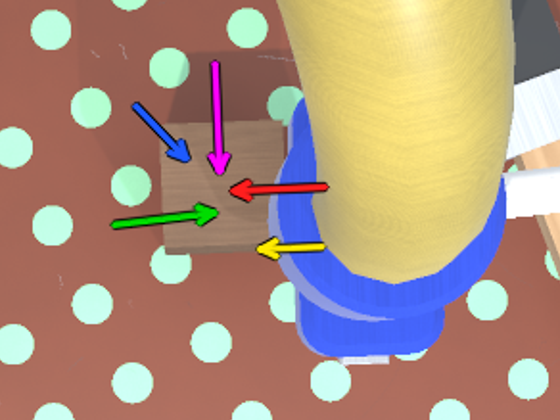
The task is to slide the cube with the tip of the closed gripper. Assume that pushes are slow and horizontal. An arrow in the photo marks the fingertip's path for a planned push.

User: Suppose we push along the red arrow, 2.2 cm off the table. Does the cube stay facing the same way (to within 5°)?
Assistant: Yes
